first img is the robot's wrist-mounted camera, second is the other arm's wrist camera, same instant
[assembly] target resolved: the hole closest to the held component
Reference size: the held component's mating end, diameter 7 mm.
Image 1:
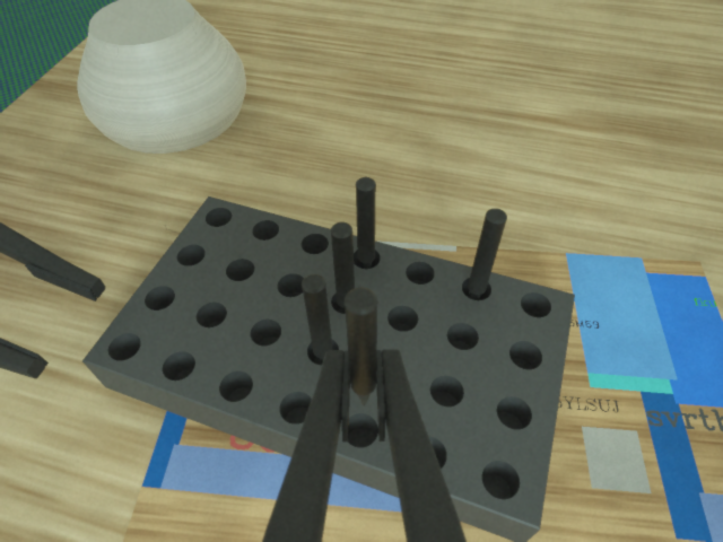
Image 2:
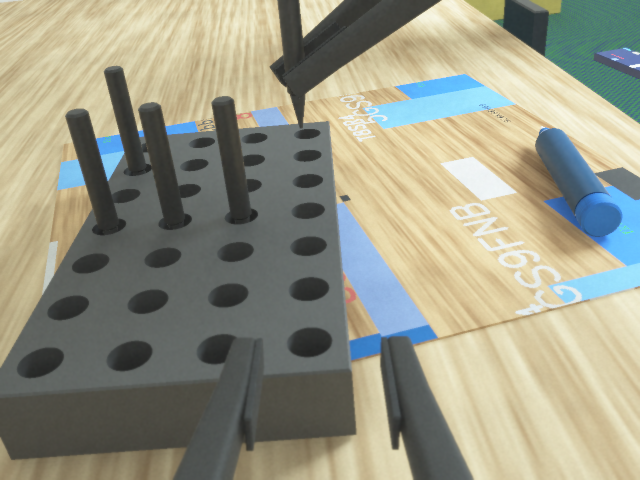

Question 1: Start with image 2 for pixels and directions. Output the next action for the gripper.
It's lined up and straight, so guide it straight in.
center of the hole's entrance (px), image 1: [360, 430]
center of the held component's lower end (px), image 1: [364, 404]
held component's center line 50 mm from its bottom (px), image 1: [361, 332]
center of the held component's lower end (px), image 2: [301, 128]
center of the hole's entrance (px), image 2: [307, 180]
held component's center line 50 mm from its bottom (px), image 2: [289, 11]
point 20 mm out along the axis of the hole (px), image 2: [303, 140]
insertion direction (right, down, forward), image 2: [0.08, 0.85, 0.52]
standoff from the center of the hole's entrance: 25 mm
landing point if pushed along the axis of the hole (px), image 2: [306, 179]
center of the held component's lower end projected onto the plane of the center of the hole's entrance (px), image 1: [364, 430]

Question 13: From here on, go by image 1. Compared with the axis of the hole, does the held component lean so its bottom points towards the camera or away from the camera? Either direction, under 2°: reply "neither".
neither
